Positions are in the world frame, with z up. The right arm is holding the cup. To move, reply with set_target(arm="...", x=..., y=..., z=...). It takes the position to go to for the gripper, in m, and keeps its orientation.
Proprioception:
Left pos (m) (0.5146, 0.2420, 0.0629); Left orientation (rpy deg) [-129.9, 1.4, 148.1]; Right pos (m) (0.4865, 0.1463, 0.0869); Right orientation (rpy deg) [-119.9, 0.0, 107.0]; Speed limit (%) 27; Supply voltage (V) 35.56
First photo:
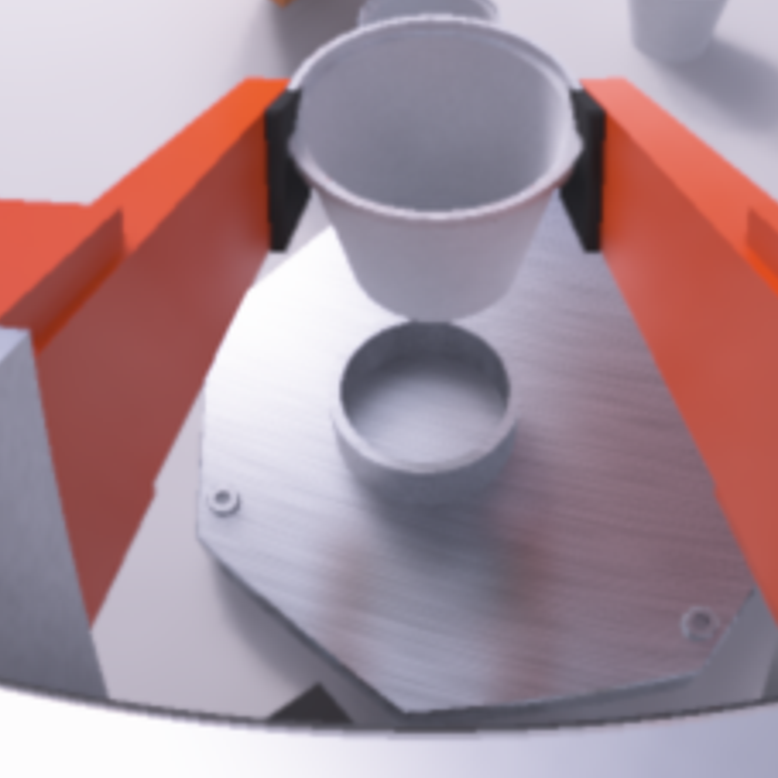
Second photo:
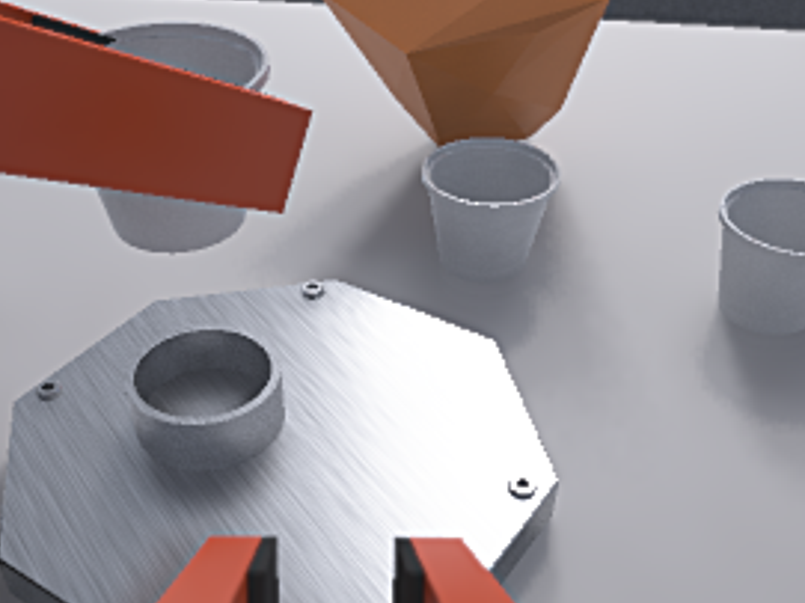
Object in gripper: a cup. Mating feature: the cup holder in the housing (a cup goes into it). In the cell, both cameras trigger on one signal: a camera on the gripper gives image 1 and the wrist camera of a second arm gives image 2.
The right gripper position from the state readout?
(0.4865, 0.1463, 0.0869)

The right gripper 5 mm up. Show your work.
Now at (0.4865, 0.1463, 0.0869)
Move by (0.0000, 0.0000, 0.0050)
x: 0.4865 + 0.0000 = 0.4865
y: 0.1463 + 0.0000 = 0.1463
z: 0.0869 + 0.0050 = 0.0919
Final answer: set_target(arm="right", x=0.4865, y=0.1463, z=0.0919)

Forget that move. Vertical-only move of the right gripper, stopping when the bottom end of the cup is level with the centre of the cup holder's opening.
set_target(arm="right", x=0.4865, y=0.1463, z=0.0452)
